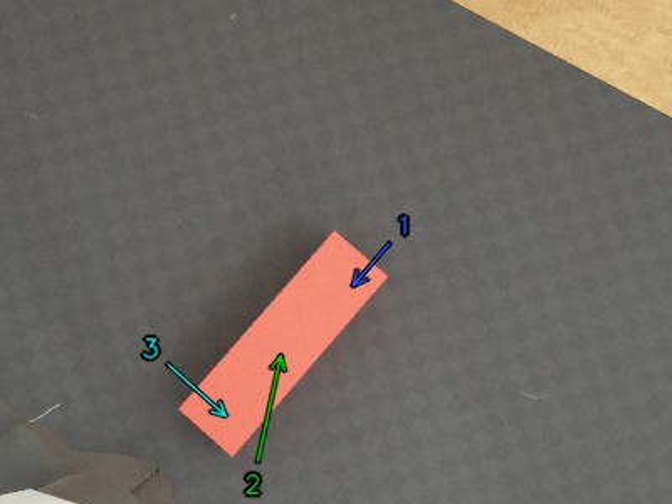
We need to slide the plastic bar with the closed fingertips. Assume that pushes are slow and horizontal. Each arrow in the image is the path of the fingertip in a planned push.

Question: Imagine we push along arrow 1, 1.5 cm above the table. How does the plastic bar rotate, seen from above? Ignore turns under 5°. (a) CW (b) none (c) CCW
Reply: b
